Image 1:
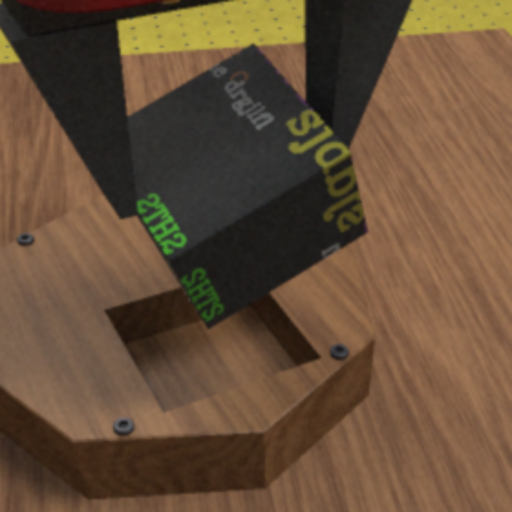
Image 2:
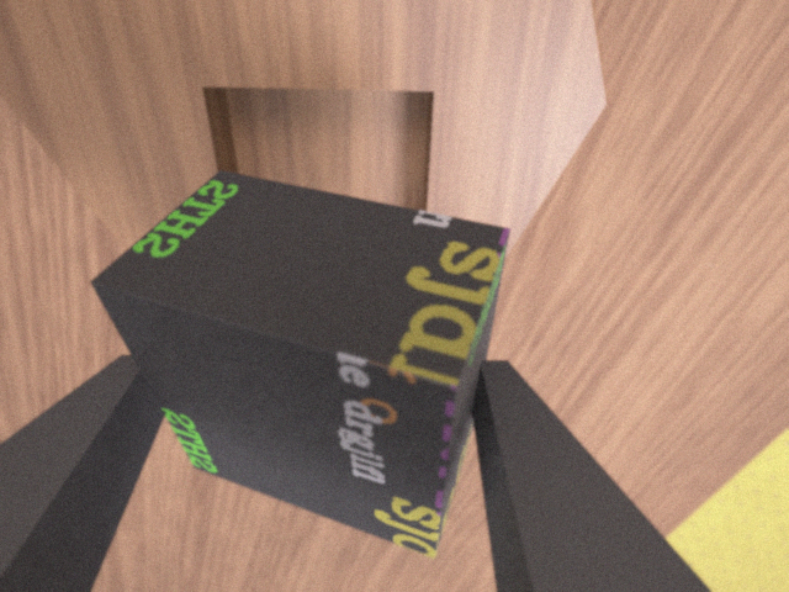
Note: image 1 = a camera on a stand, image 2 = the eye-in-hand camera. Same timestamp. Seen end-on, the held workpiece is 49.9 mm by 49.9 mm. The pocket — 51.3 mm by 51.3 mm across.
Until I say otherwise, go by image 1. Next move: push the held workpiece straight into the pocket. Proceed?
No. Swing the held workpiece's rear end 15° right and 16° to the far side, pivoting on its leading end. Shift the held workpiece 12.3 mm left. Then slide it straight in.
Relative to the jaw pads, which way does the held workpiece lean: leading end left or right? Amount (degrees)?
Right, 20°
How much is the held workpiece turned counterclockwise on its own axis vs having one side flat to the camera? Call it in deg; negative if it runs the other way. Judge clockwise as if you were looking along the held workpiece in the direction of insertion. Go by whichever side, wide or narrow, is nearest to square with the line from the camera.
10
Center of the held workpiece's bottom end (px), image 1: (246, 222)
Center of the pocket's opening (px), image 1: (210, 333)
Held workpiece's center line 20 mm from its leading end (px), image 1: (225, 173)
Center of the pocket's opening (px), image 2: (325, 196)
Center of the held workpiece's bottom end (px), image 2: (362, 306)
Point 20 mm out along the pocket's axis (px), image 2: (314, 235)
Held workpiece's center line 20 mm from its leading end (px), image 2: (316, 386)
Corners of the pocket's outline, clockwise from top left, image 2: (201, 86), (434, 91), (422, 283), (237, 280)
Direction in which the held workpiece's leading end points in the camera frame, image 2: [0.34, -0.65, 0.68]
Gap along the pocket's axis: 39.7 mm
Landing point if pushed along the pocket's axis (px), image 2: (370, 214)
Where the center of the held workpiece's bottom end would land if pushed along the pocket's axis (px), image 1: (249, 331)
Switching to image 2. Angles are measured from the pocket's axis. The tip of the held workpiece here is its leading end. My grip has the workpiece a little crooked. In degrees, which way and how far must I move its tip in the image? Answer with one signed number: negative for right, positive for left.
18°
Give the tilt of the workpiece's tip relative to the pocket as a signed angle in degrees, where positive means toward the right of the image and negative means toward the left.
+18°
